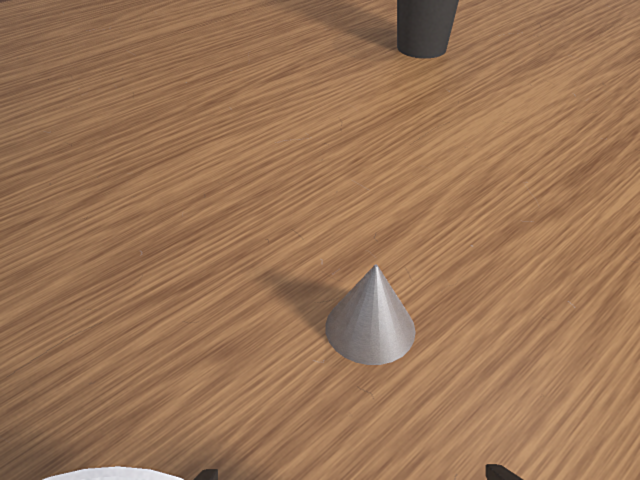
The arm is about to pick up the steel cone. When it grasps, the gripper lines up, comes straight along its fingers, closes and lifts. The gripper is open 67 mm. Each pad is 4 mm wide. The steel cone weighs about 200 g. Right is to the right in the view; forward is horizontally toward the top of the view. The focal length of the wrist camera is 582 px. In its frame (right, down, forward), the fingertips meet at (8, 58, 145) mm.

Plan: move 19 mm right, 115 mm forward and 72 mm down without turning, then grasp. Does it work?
No.

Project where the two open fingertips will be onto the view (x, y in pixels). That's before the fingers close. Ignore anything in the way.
(306, 320) and (445, 318)

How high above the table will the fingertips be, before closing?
17 mm

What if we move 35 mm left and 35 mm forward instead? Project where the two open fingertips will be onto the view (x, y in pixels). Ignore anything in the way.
(113, 360) and (340, 357)

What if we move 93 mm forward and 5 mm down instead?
(252, 245) and (430, 243)

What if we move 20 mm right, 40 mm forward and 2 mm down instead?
(302, 353) and (522, 350)

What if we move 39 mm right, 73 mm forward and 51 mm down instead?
(352, 363) and (518, 361)

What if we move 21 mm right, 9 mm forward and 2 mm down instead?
(304, 446) and (557, 442)

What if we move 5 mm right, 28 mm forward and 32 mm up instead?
(236, 303) and (504, 300)
